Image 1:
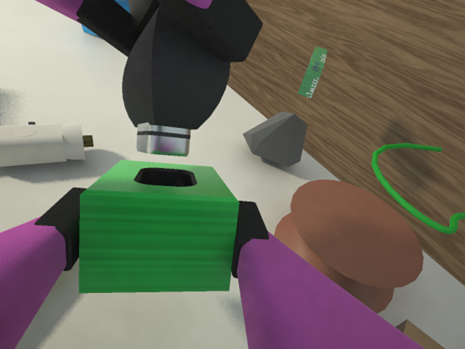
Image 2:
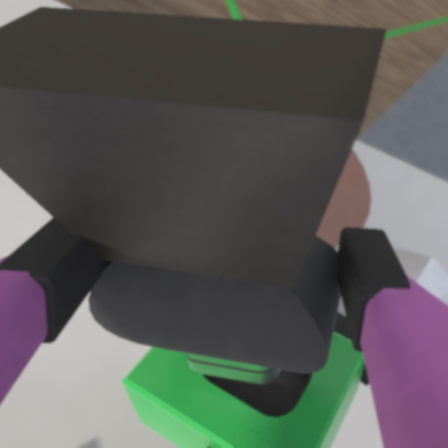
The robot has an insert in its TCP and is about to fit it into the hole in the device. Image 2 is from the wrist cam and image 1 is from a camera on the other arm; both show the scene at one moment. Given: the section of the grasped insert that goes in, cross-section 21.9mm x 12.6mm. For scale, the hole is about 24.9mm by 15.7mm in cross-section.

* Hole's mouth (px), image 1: (166, 175)
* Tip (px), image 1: (161, 153)
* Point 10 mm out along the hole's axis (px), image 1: (169, 143)
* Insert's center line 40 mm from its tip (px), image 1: (170, 22)
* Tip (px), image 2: (239, 354)
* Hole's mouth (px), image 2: (256, 365)
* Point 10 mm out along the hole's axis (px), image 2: (255, 345)
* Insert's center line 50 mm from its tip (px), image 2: (200, 195)
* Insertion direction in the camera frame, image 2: [-0.08, 0.75, 0.65]
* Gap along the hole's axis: 6.3 mm
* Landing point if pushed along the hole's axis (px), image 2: (240, 367)
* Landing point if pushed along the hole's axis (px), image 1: (159, 173)

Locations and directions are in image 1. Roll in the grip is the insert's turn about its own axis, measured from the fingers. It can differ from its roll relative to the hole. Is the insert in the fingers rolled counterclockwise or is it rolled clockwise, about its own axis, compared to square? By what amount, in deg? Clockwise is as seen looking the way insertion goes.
Clockwise, 13.9 deg

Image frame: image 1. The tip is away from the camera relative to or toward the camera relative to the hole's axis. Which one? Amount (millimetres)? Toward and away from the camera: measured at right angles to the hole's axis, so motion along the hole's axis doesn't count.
Away, 3.3 mm

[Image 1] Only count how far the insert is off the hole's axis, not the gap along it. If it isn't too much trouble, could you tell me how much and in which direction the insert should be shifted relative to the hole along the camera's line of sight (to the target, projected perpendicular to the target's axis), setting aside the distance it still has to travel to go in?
3.3 mm toward the camera

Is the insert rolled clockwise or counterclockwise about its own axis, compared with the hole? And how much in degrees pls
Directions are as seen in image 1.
Counterclockwise, 16.6 deg

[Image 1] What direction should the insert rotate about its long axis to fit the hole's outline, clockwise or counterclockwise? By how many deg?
Clockwise, 16.6 deg

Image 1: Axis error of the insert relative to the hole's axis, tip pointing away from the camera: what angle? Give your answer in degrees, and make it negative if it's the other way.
-5.6

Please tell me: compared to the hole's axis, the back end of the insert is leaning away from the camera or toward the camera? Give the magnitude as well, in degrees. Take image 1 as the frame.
Away, 5.6 deg

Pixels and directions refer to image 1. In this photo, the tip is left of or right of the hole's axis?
Left

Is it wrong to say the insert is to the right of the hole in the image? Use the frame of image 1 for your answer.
Yes

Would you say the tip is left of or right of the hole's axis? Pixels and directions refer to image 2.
Left
